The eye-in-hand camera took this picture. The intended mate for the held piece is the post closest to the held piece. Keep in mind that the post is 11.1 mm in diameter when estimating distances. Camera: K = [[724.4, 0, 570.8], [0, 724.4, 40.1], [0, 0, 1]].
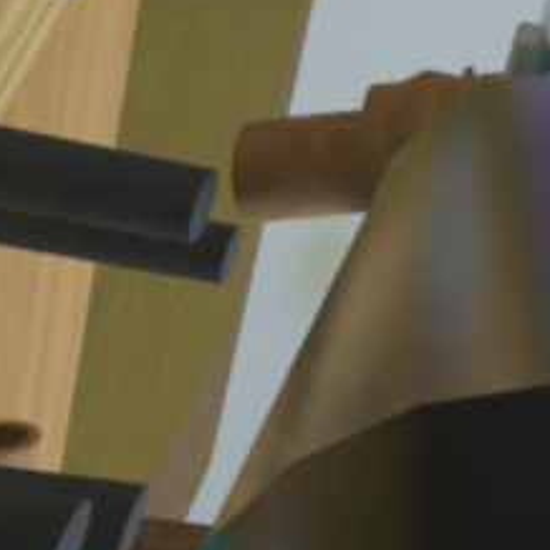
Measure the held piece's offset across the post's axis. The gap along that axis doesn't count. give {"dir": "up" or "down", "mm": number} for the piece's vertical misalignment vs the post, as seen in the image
{"dir": "up", "mm": 7}
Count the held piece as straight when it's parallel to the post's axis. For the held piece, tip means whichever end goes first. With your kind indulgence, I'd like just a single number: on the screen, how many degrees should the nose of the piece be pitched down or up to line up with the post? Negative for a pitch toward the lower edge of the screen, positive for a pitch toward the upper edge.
+17°
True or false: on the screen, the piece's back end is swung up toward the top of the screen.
True
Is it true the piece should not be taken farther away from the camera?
Yes
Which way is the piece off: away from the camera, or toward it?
away
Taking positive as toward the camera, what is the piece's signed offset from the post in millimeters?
-8 mm
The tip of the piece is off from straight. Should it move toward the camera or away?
toward
